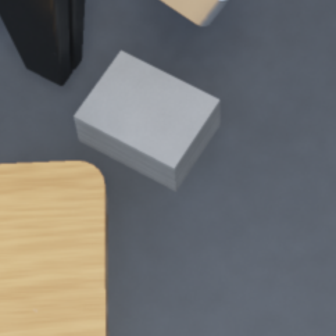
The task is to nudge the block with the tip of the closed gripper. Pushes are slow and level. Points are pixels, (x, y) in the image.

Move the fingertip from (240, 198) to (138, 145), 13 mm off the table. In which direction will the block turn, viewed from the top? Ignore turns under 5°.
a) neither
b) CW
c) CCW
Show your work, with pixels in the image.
In the image, it goes mostly left.
The center of mass is at (148, 120). Projected to the push's height, it's at (147, 116).
The push's line passes below the center of mass.
Pushing left, below the center of mass, turns it clockwise.
Answer: b
